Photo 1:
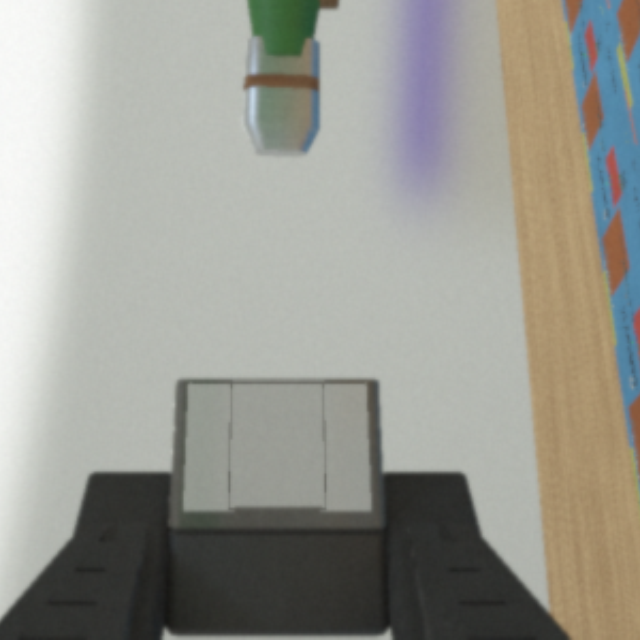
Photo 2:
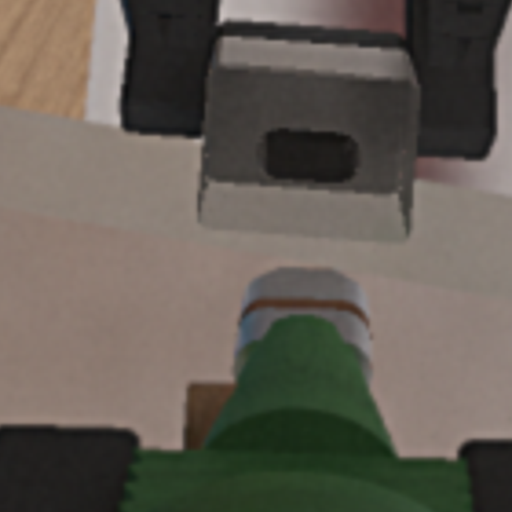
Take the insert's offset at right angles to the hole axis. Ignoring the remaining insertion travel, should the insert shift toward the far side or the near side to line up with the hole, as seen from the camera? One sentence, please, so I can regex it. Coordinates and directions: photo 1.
It should shift toward the near side.
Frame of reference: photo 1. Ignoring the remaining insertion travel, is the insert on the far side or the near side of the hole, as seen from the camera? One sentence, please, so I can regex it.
It is on the far side.
